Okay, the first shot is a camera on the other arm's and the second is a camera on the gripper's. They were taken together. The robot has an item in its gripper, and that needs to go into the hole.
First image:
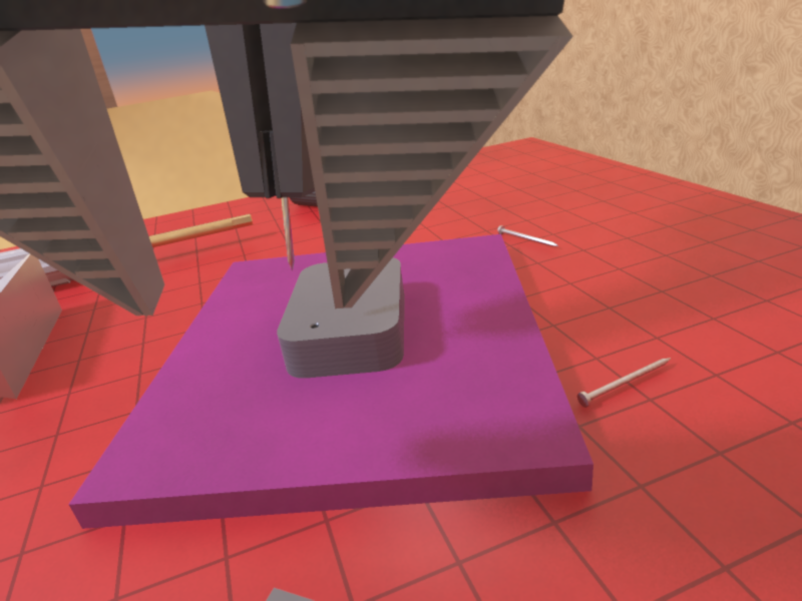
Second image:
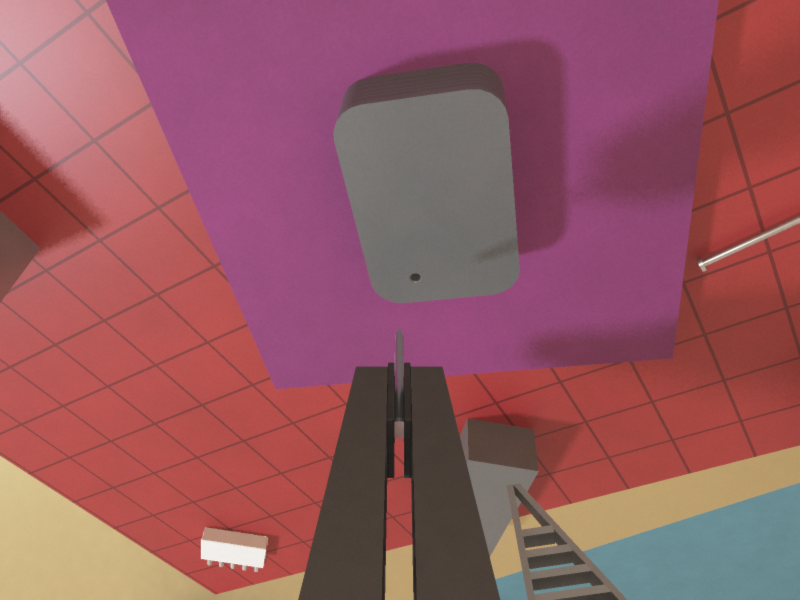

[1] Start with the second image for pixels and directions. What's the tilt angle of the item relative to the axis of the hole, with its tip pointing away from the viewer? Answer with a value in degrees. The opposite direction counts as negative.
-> 10
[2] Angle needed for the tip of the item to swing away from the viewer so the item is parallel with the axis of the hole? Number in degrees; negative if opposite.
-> -10
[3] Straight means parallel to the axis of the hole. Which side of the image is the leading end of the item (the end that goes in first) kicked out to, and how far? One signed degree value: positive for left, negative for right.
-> 3°
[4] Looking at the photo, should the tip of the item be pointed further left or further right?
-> It should be pointed further right.
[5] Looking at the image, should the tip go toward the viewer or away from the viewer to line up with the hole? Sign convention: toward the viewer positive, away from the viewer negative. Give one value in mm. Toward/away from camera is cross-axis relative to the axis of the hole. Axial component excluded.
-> 0.2
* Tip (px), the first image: (292, 270)
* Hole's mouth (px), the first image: (314, 325)
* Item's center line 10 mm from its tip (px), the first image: (288, 235)
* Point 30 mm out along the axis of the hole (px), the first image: (292, 227)
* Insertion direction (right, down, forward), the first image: [0.12, 0.88, 0.47]
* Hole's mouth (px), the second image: (415, 278)
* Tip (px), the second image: (399, 329)
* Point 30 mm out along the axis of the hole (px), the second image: (410, 371)
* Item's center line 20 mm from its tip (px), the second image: (399, 386)
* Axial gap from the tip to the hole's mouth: 17.6 mm
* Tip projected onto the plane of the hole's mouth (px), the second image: (403, 277)
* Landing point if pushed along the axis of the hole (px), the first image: (304, 325)
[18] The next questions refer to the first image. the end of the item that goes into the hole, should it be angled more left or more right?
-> right
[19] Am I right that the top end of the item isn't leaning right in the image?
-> No
